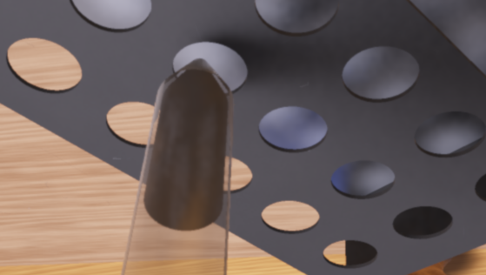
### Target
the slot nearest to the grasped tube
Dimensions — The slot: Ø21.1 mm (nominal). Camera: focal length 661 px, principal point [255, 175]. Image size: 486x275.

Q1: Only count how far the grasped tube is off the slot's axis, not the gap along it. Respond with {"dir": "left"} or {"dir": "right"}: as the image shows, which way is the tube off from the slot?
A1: {"dir": "left"}

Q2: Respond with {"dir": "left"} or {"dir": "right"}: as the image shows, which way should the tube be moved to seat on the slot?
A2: {"dir": "right"}

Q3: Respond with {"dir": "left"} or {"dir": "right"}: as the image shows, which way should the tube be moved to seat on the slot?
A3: {"dir": "right"}

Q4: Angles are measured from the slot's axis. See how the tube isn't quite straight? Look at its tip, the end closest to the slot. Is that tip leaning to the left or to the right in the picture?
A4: Left

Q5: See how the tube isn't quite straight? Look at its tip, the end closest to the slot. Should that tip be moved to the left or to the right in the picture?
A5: Right

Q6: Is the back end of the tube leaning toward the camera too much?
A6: Yes

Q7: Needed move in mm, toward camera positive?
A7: -3 mm

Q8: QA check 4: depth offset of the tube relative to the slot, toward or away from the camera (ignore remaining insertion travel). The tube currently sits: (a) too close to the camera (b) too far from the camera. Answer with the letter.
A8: a
